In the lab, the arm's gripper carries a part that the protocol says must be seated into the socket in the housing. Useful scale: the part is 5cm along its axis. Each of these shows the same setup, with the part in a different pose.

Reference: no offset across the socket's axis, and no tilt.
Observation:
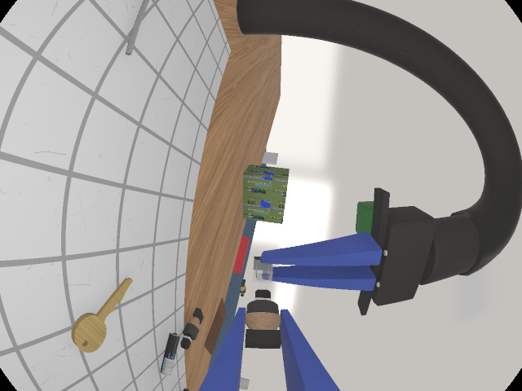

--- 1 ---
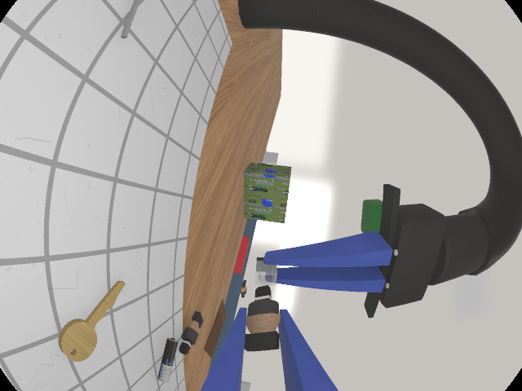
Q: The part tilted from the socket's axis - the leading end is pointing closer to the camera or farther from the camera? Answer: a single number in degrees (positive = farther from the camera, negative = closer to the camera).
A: -11

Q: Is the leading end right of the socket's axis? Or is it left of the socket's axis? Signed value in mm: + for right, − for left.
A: -2

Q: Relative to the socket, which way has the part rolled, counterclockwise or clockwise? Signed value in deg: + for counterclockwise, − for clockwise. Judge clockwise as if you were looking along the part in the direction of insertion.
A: 25

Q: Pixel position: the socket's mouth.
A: (266, 279)

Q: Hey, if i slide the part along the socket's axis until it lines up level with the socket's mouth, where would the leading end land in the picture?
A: (264, 279)

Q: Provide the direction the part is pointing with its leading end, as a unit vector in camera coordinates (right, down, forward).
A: [0.04, -0.43, 0.90]

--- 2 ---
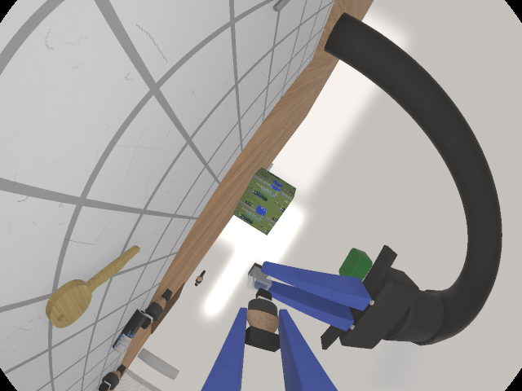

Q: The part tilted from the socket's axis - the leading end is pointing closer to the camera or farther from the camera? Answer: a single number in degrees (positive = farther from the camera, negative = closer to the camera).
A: -2

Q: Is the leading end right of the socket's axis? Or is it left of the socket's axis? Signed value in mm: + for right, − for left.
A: 3

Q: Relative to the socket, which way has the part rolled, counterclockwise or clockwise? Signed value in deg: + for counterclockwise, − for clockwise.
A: -2

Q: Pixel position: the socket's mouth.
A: (259, 286)

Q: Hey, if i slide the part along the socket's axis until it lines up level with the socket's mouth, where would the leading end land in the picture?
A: (262, 282)

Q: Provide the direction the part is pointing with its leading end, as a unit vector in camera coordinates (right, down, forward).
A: [0.01, -0.26, 0.96]

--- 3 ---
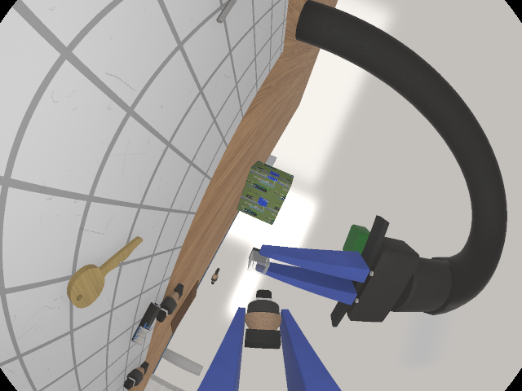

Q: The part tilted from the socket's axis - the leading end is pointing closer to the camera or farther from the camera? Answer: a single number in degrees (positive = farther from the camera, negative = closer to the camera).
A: 1

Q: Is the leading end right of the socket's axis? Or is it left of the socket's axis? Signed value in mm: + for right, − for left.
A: 4

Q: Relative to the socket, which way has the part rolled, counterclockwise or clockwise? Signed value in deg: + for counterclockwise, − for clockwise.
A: 17

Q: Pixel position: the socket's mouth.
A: (258, 267)

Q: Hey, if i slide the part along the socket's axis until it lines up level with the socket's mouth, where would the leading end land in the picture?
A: (263, 269)

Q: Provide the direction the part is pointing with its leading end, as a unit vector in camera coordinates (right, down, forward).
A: [0.03, -0.24, 0.97]
